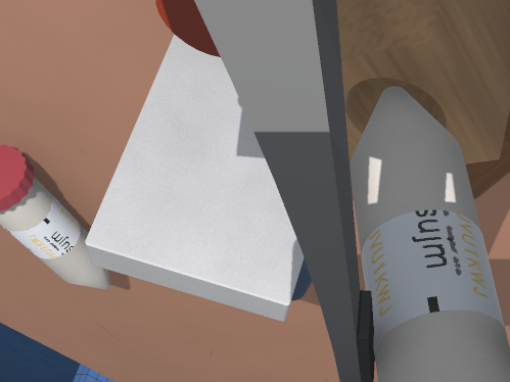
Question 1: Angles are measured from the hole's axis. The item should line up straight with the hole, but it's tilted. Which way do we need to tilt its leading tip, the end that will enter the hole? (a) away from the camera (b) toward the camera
b
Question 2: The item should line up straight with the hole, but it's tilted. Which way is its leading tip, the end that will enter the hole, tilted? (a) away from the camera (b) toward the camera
a
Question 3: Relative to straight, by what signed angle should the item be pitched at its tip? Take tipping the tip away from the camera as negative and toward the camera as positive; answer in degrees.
+13°
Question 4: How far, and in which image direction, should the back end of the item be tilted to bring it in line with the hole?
17° to the left
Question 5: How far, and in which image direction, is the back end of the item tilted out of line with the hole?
17° to the right
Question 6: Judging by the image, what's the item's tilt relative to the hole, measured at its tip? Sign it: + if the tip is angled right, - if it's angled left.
-17°
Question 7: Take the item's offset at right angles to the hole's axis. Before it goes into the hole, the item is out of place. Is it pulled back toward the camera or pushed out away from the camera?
Pulled back
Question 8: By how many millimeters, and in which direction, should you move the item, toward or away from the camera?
10.9 mm away from the camera
